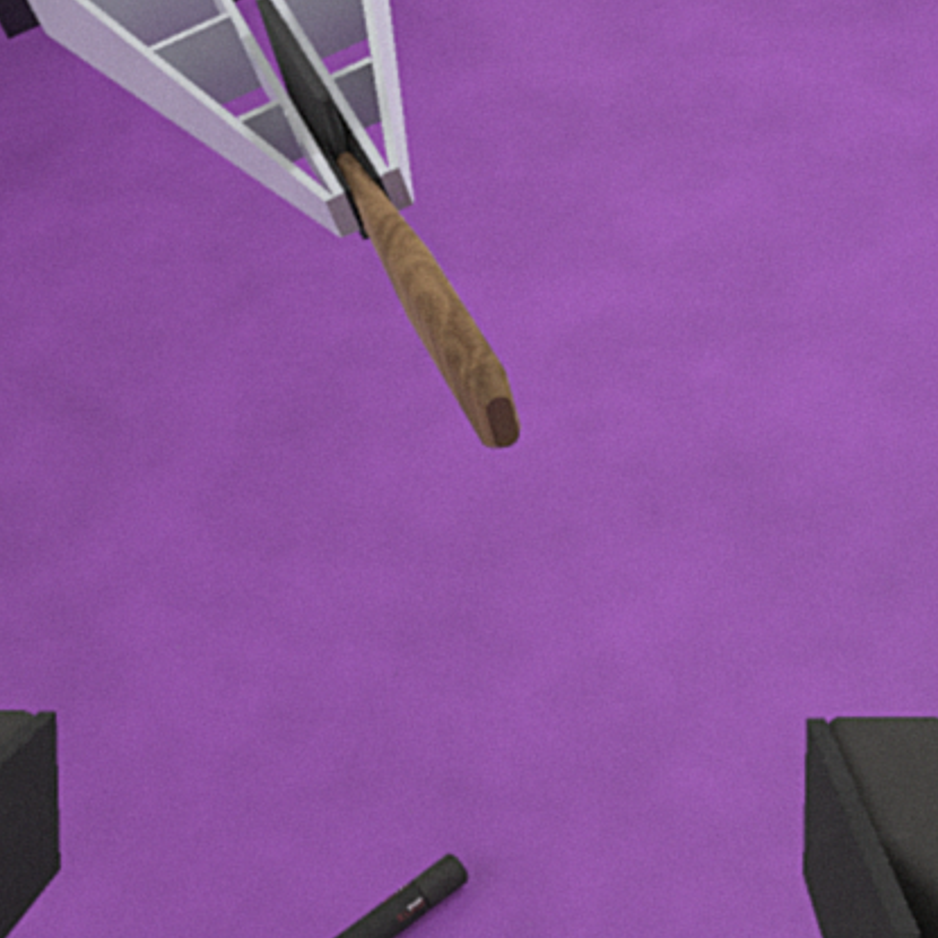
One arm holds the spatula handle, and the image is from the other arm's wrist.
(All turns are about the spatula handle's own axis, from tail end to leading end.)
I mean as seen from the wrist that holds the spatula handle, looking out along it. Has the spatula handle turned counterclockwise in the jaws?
Yes
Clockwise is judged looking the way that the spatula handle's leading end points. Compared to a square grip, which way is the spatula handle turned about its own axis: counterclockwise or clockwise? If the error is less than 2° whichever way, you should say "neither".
Counterclockwise
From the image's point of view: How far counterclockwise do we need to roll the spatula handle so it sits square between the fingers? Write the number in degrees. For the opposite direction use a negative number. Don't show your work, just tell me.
+4
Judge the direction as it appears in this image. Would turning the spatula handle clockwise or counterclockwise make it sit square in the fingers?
Counterclockwise
